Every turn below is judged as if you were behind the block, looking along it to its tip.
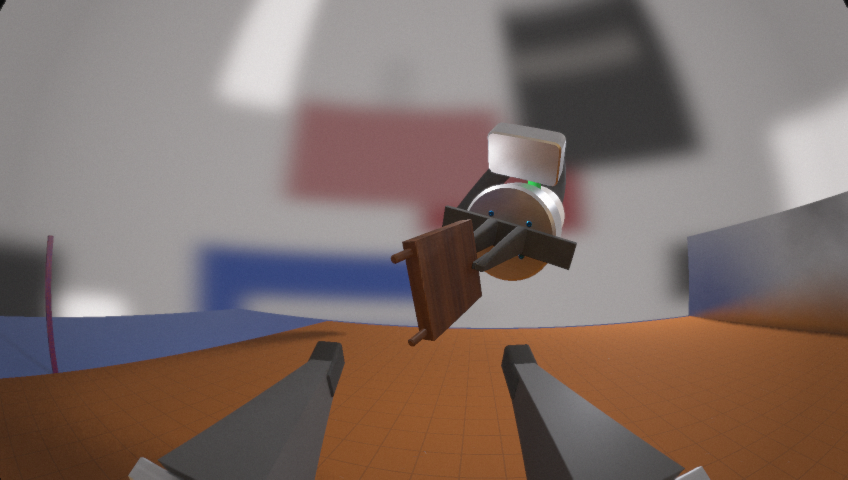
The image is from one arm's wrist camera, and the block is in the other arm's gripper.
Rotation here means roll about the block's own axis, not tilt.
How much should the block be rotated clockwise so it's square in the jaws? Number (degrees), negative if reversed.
-20
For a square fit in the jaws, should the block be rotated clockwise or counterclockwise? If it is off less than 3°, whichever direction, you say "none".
Counterclockwise
